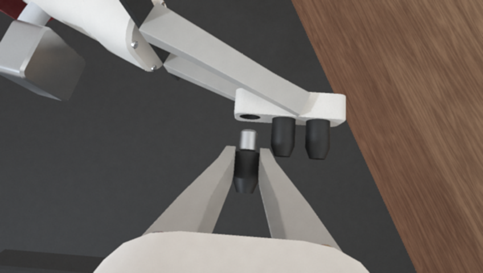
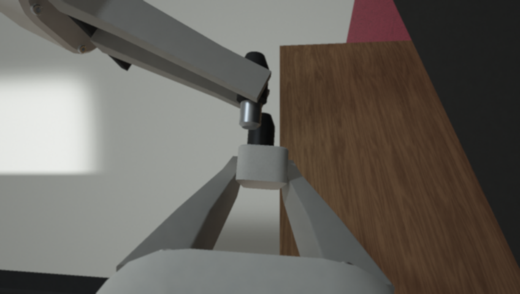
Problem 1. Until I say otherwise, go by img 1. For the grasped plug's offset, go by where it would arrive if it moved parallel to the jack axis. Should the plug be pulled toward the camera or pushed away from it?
pushed
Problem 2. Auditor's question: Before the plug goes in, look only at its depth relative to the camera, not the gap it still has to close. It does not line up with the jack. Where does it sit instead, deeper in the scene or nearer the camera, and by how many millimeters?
Nearer the camera, 5.7 mm
